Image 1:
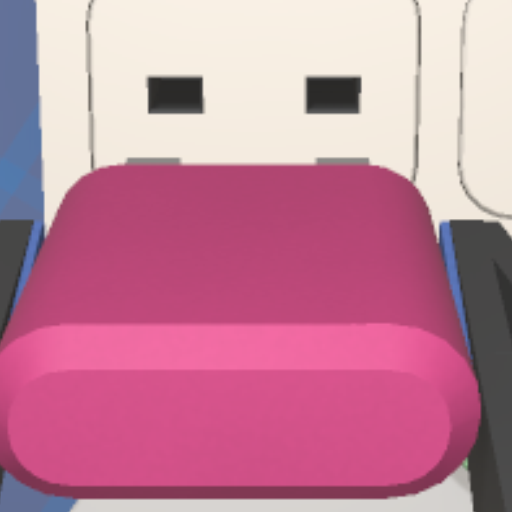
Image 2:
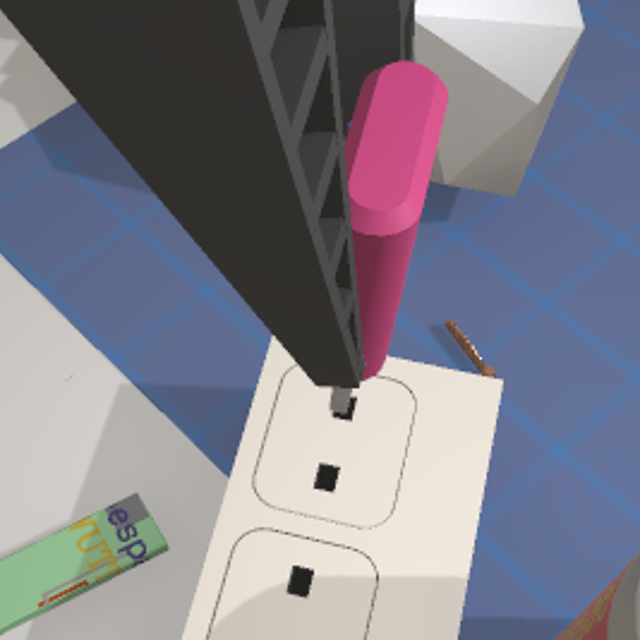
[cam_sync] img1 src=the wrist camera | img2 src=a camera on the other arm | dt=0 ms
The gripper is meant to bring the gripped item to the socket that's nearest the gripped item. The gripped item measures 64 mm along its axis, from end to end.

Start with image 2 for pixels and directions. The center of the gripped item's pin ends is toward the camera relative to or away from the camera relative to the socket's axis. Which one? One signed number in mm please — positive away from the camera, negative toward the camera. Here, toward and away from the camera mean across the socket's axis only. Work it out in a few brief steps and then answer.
Image 2: leading end at (350, 362), socket at (335, 441)
Image 1: leading end at (248, 172), socket at (254, 95)
Let g be the gap along the axis, d the offset away from image 2's camera, and s the offset to the right in image 2
s ≈ 0.0 mm
In image 2 it looks 18.3 mm out along the axis: 0.52 g + 0.85 d = 18.3
In image 1 it looks 0.0 mm across the axis (right is positive): -0.99 d - 0.13 s = 0.0
Solving: g = 35.2 mm, d = 0.0 mm
=> 0.0

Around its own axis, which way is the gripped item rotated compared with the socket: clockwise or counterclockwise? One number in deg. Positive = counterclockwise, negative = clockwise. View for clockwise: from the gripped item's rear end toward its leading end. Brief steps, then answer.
Across its leading end, its midline runs from (341, 360) to (359, 363)
Matched to the socket, that would run from (341, 360) to (359, 363)
So it's rolled about 0°
=> 0

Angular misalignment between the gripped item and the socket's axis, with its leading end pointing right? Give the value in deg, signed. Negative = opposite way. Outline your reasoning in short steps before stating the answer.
Leading end at (350, 362)
50 mm back along its center line: (381, 195)
If it were straight, that would be at (381, 195)
The difference has a component of 0.0 px left
At about 5.63 px/mm, that's 0.0 / 5.63 = 0.0 mm
Its rear end leans asin(0.0 / 50) = 0° that way
=> 0

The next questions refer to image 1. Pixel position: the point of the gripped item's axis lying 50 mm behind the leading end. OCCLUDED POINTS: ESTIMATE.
(234, 353)

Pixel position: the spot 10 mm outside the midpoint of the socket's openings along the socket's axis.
(252, 114)

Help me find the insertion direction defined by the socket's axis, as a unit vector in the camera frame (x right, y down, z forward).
[0.00, -0.24, 0.97]

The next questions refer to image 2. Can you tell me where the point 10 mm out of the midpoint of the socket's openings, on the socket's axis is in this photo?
(339, 421)

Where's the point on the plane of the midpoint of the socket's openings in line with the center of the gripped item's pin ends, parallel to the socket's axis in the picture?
(335, 441)

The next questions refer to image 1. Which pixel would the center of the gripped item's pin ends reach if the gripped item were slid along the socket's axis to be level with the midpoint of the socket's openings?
(254, 95)
